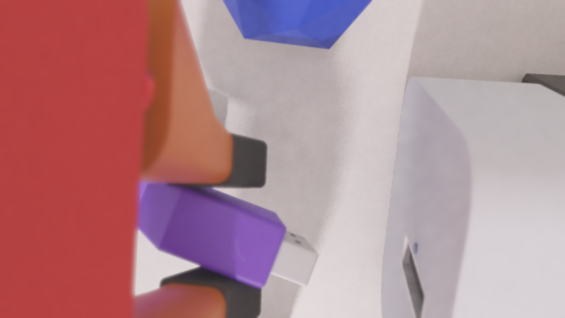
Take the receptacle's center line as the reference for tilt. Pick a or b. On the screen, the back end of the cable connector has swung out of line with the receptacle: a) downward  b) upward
b
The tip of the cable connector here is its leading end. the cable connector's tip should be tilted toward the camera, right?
yes
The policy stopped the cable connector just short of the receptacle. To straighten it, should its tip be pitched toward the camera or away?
Its tip should be pitched toward the camera.
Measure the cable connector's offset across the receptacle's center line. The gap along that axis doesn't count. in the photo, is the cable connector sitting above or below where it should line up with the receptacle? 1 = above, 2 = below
1
